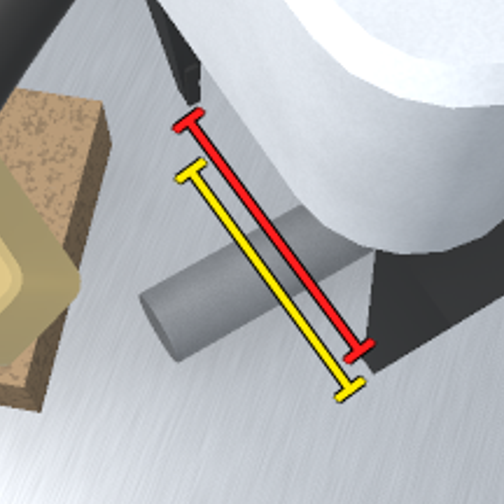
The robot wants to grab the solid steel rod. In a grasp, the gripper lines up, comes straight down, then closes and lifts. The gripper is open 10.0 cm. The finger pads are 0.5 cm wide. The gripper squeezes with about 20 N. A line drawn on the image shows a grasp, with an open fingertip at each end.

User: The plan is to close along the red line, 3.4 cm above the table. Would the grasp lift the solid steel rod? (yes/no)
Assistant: no
